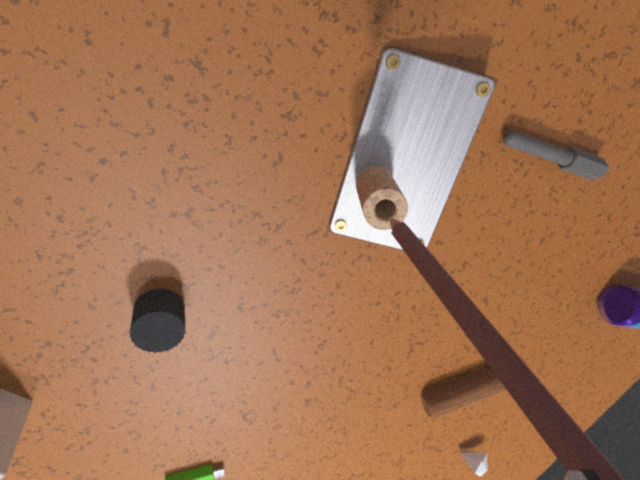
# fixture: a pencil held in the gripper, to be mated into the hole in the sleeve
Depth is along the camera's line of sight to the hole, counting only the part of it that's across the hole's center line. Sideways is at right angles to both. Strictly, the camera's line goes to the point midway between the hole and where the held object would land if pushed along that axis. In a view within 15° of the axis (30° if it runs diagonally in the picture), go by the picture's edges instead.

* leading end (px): (389, 217)
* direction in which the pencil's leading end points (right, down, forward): [-0.18, -0.46, 0.87]
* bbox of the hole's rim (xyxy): [374, 199, 396, 219]
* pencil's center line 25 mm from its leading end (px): (413, 247)

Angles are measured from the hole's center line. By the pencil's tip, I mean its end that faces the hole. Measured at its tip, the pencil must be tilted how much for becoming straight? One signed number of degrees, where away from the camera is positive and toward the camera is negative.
+8°

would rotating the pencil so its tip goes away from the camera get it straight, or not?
yes
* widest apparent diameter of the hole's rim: 22 px
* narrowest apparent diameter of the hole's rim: 20 px
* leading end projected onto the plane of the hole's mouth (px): (386, 209)
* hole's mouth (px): (385, 209)

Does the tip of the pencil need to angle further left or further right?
Further right

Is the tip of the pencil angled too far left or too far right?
Too far left
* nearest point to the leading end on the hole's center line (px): (389, 218)
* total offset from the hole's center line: 0 mm
